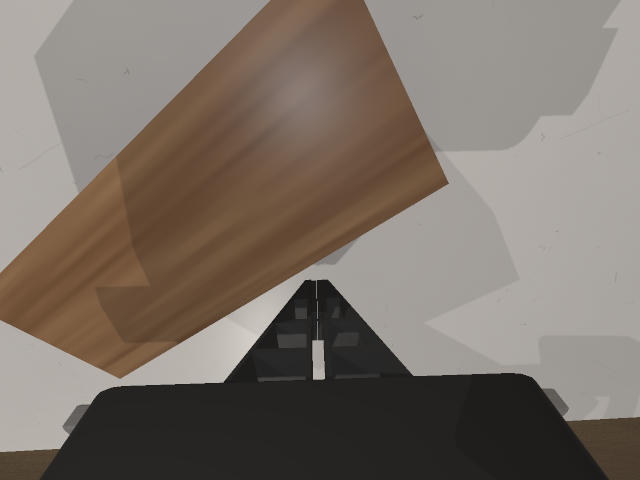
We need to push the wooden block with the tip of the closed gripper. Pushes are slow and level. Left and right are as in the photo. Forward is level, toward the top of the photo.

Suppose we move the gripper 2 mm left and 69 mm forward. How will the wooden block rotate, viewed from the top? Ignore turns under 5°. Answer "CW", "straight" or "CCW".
CCW

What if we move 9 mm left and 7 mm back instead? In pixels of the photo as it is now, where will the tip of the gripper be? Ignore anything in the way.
(296, 305)

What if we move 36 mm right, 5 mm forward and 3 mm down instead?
(394, 279)

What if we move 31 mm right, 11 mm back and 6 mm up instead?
(384, 318)
